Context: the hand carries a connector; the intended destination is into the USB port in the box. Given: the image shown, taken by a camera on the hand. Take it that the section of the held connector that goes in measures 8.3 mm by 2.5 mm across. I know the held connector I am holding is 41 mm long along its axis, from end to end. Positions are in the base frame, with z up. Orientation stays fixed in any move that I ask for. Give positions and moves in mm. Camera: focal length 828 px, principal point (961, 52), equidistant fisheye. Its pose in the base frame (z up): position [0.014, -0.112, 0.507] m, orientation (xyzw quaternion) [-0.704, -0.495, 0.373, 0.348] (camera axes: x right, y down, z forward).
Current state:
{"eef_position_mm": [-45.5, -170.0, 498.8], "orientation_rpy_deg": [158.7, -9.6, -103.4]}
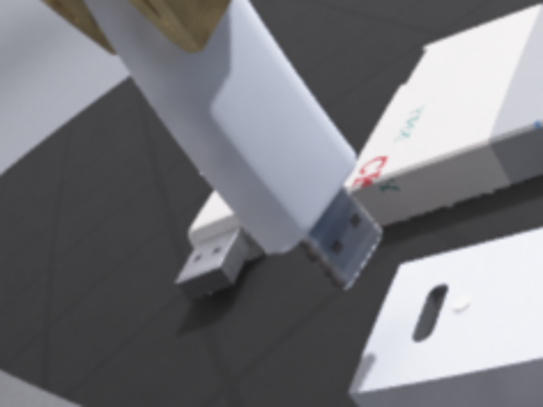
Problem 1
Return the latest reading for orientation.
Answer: [158.7, -9.6, -103.4]
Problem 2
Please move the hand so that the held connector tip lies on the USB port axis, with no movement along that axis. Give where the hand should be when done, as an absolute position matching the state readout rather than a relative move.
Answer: [-47.1, -167.5, 498.8]
